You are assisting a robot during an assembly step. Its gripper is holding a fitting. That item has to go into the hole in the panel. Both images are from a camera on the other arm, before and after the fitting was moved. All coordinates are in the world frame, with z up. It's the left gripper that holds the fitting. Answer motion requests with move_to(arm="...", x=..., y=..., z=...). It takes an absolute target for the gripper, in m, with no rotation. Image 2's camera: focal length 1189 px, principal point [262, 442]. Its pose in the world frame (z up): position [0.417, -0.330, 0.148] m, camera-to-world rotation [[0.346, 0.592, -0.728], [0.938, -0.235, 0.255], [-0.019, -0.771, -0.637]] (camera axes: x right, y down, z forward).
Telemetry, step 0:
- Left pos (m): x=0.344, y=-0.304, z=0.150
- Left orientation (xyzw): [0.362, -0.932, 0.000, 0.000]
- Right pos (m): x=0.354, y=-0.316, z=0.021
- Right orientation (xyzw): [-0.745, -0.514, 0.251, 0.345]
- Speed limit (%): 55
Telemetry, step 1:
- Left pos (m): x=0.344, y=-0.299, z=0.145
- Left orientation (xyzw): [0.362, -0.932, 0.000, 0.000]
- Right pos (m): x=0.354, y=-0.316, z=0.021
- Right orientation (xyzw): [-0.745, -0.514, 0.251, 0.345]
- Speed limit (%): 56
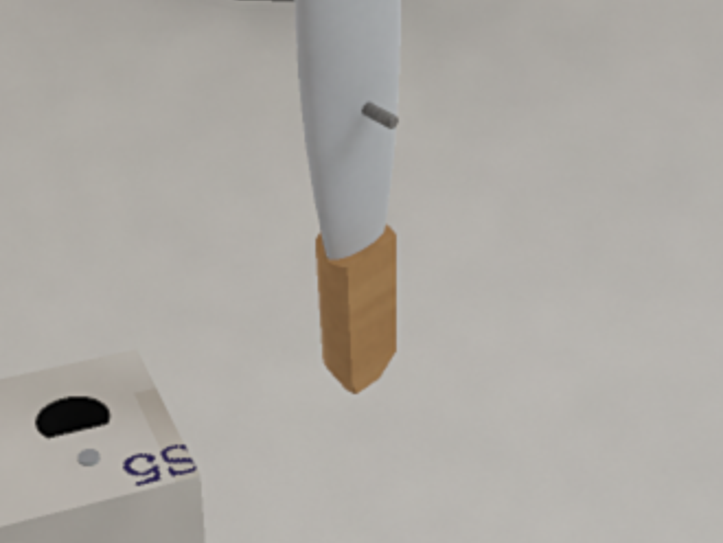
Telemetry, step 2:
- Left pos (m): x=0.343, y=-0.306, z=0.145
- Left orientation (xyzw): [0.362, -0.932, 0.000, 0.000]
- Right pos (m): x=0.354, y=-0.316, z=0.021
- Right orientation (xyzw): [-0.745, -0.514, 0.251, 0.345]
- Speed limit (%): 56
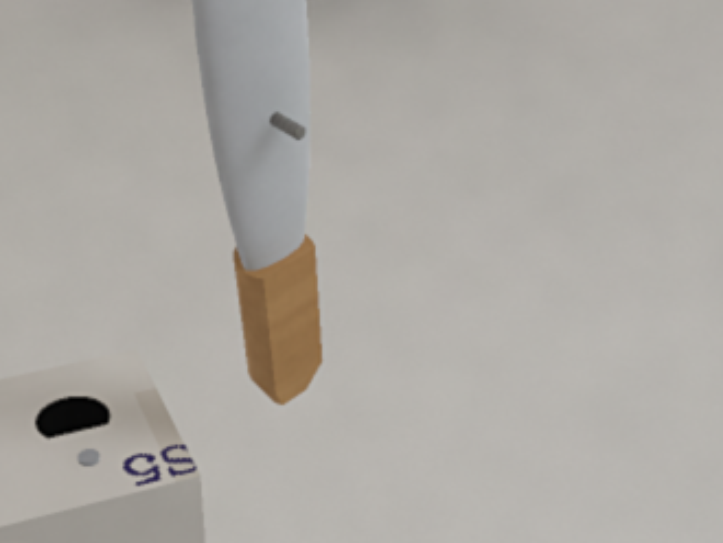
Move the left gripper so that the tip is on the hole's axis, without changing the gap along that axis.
move_to(arm="left", x=0.334, y=-0.324, z=0.145)
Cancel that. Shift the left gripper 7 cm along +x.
move_to(arm="left", x=0.413, y=-0.306, z=0.145)
